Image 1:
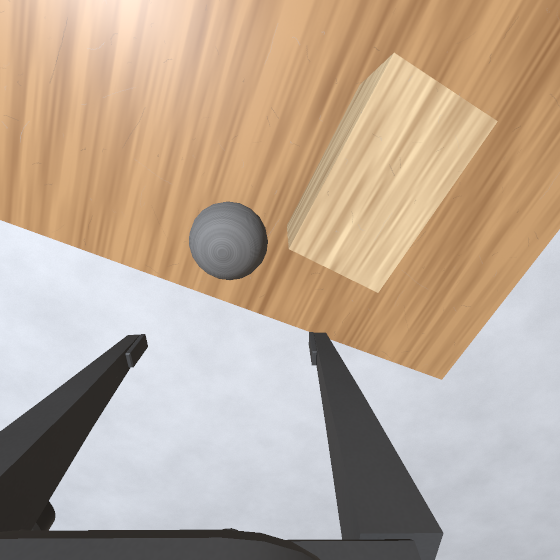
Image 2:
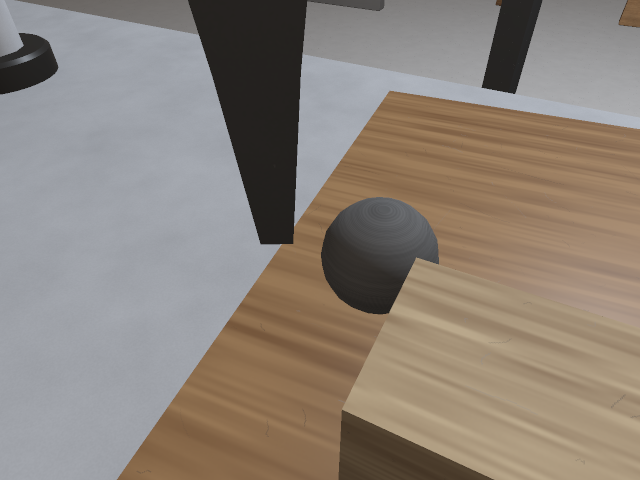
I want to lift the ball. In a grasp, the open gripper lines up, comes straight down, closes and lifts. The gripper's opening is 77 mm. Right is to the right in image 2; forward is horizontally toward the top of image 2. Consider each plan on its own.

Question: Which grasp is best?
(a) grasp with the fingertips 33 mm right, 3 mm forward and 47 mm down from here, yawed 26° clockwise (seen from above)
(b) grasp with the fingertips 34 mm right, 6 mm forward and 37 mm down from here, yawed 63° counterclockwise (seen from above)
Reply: (a)

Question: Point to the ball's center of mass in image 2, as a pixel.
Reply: (379, 255)

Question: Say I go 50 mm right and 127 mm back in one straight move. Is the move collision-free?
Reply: Yes

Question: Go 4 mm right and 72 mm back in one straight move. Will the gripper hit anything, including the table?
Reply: No.

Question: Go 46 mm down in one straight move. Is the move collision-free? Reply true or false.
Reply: true
